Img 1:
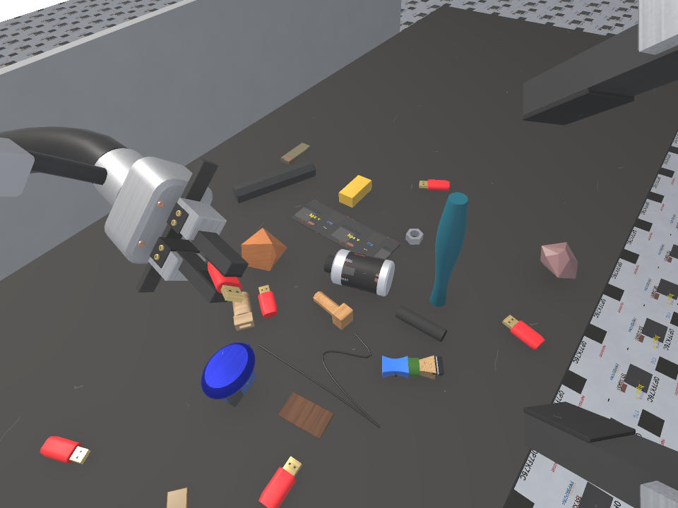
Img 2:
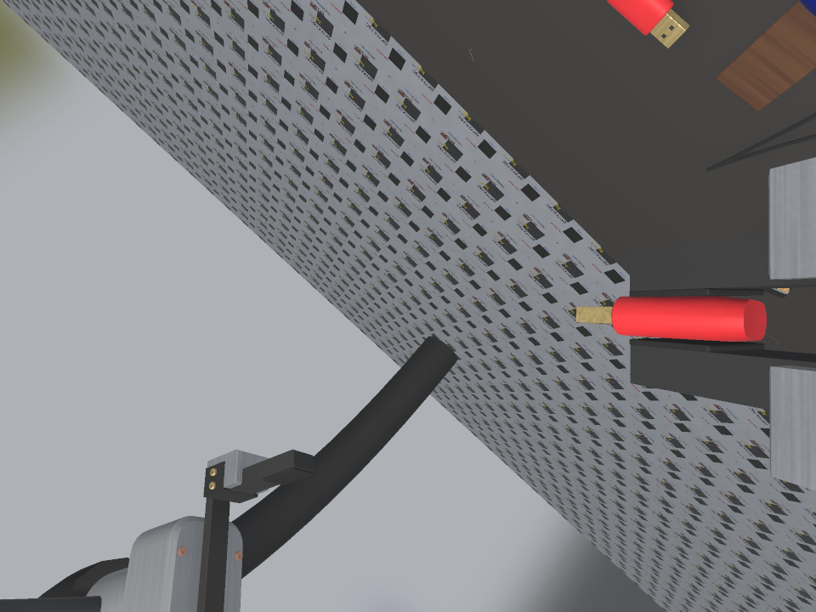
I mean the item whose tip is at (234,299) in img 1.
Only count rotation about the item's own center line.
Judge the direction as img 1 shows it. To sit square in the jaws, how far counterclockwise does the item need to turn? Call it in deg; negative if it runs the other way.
-5
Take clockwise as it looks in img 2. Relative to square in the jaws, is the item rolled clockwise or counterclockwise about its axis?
clockwise
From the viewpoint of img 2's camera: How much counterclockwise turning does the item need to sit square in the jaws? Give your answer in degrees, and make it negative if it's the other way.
+5
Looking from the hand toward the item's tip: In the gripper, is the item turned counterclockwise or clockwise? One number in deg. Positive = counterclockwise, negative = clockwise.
-5
